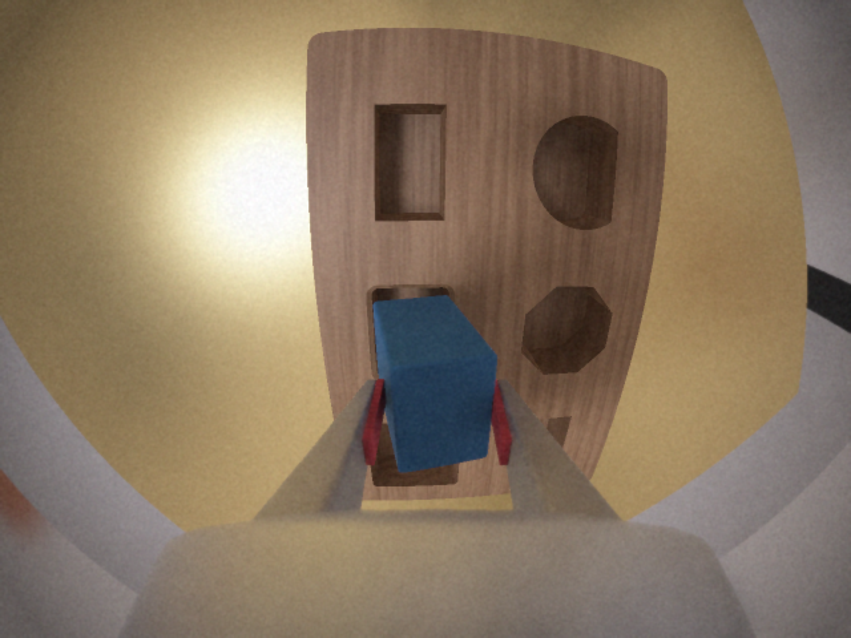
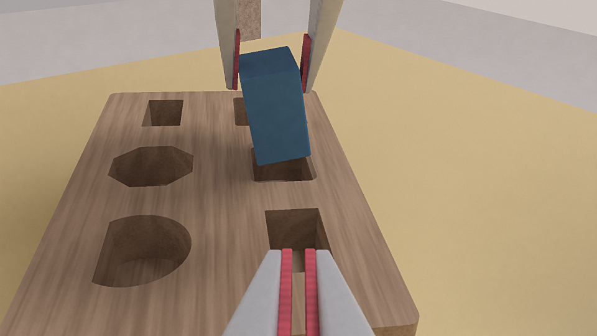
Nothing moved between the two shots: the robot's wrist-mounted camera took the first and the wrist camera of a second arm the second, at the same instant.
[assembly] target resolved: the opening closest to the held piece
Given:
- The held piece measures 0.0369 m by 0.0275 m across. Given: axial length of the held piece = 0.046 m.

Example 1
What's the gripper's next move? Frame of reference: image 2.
Swing the held piece's rear end 10 deg right, pivoting on its leading end. Move the held piece 2 mm farther from the camera. Then push it straight in.
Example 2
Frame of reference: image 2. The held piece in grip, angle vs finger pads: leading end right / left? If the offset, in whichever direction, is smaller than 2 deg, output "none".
Right
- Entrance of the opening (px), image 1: (411, 336)
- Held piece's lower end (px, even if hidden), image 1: (412, 344)
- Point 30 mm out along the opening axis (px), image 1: (412, 376)
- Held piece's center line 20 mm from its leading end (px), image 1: (424, 371)
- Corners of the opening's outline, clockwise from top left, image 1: (370, 290), (450, 288), (447, 377), (376, 378)
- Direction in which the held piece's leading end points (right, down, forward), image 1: [-0.25, -0.39, 0.89]
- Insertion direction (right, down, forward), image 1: [-0.07, -0.40, 0.91]
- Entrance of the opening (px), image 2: (280, 160)
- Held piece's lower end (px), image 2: (280, 144)
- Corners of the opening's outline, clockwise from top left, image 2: (250, 144), (302, 142), (313, 178), (254, 180)
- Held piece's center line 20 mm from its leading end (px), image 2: (274, 110)
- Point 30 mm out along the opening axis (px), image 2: (281, 109)
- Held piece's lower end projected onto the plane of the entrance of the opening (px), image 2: (279, 162)
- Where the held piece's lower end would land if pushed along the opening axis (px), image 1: (412, 331)
